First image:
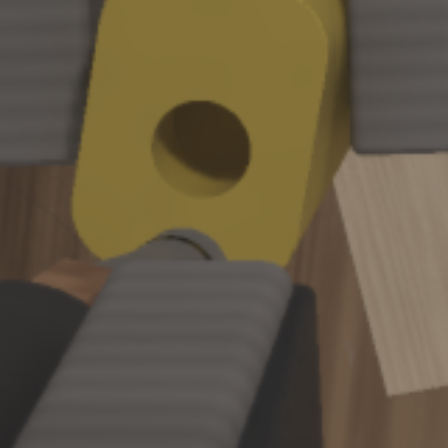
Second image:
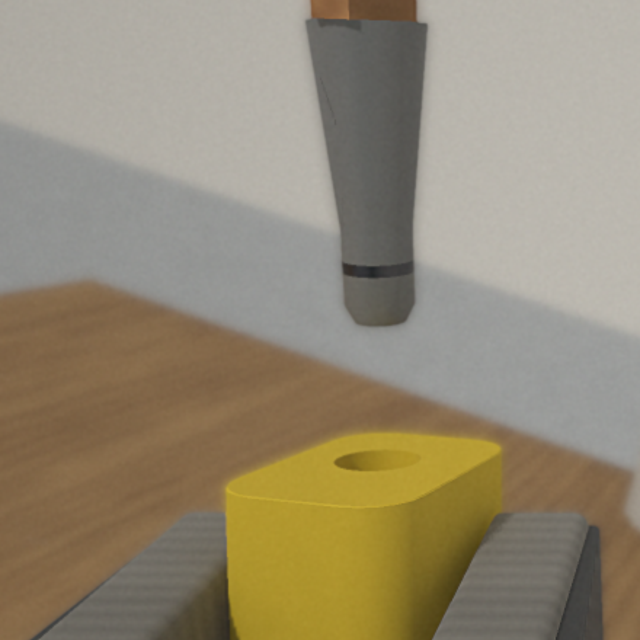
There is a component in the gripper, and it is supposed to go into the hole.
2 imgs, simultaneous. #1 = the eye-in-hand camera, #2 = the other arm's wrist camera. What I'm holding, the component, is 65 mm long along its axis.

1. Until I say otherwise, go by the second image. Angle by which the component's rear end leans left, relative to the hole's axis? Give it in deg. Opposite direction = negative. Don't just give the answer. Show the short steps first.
Leading end at [381, 321]
20 mm back along its center line: [371, 114]
If it were straight, that would be at [377, 114]
The difference has a component of 6.1 px left
At about 11.05 px/mm, that's 6.1 / 11.05 = 0.6 mm
Its rear end leans asin(0.6 / 20) = 2° that way, so its leading end points right
Answer: 2

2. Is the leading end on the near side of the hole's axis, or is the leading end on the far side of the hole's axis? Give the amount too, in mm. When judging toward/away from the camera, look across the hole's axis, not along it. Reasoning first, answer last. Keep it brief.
The second image: leading end at [381, 321], hole at [377, 460]
The first image: leading end at [188, 270], hole at [201, 149]
Let g be the gap along the axis, d the offset away from the second image's camera, and s the offset to the right in the second image
s ≈ 0.5 mm
In the second image it looks 13.5 mm out along the axis: 0.97 g + 0.25 d = 13.5
In the first image it looks 4.8 mm across the axis (right is positive): 0.85 d - 0.52 s = 4.8
Solving: g = 12.4 mm, d = 6.0 mm
Answer: 6.0 mm to the far side

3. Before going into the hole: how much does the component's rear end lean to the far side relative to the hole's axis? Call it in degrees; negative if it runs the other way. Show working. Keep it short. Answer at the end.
If it were straight, the component would be seen about 82° from end-on
It's seen about 75° from end-on
Its rear end leans 82 - 75 = 7° to the near side, so its leading end points to the far side
Answer: -7

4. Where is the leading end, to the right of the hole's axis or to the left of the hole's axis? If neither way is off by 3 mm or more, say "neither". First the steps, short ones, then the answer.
Leading end at [381, 321], hole at [377, 460]
Gap along the axis ≈ 12.4 mm
Pushed straight in, it lands at [383, 444]
Its miss has a component of 5.3 px right
Scale that way ≈ 10.79 px/mm
Offset = 5.3 / 10.79 = 0.5 mm
Answer: neither

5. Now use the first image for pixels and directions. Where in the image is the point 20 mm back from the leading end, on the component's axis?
[114, 332]

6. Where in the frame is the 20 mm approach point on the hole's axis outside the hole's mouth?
[140, 225]

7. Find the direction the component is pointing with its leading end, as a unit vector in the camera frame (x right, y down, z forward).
[0.07, 0.00, 1.00]

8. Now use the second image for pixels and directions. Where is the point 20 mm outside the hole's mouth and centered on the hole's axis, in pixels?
[374, 248]

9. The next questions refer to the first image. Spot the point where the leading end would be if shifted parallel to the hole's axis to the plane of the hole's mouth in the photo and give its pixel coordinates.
[222, 220]

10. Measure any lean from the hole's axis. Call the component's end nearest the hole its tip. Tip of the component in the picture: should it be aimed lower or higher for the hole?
higher
